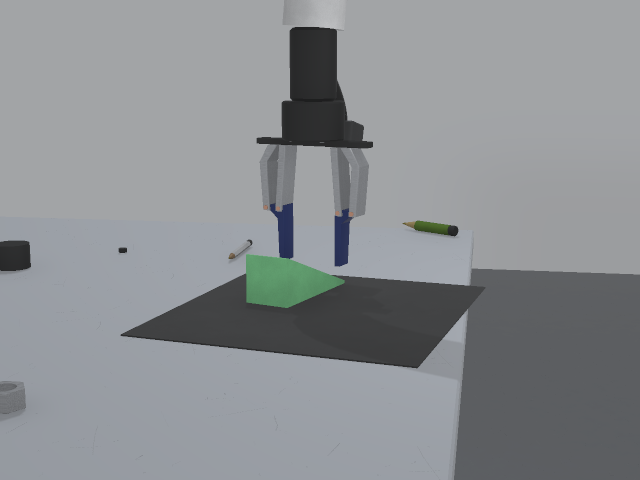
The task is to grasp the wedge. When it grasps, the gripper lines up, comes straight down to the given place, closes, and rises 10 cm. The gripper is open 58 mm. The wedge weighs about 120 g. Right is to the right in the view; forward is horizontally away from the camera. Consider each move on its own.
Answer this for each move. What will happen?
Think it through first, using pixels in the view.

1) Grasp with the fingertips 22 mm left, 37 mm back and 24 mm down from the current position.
Open fingertips: (266, 289) and (316, 295)
Their height above the table: 3 mm
Way in: clear.
The fingers overlap it by 32 mm from their tips.
Width at the pads: 45 mm
Once gripped, the pads press on it head-on.
Weight: about 120 g
Center of mass: (288, 280), 2 mm horizontally from the middle of where it's gripped
The pads can hold that.
Answer: It's held firmly, and lifts cleanly.

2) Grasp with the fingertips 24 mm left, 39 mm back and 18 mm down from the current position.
Open fingertips: (264, 284) and (314, 290)
Their height above the table: 9 mm
Way in: clear.
The fingers overlap it by 27 mm from their tips.
Width at the pads: 44 mm
Once gripped, the pads press on it head-on.
Weight: about 120 g
Center of mass: (288, 280), 1 mm horizontally from the middle of where it's gripped
The pads can hold that.
Answer: It's held firmly, and lifts cleanly.

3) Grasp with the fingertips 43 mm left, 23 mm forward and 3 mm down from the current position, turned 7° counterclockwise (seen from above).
Open fingertips: (247, 257) and (298, 261)
Their height above the table: 24 mm
Way in: clear.
Between the pads: nothing. They close 6 mm short of it.
Answer: The fingers miss it, and close on air.

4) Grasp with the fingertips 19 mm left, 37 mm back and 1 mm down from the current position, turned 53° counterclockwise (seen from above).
Open fingertips: (266, 272) and (320, 267)
Their height above the table: 26 mm
Way in: a finger hits the wedge at (265, 258).
Answer: A finger hits the wedge on the way in.

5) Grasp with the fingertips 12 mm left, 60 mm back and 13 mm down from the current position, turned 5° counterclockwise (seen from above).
Open fingertips: (273, 284) and (327, 289)
Their height above the table: 14 mm
Way in: a finger hits the wedge at (263, 258).
Answer: A finger hits the wedge on the way in.
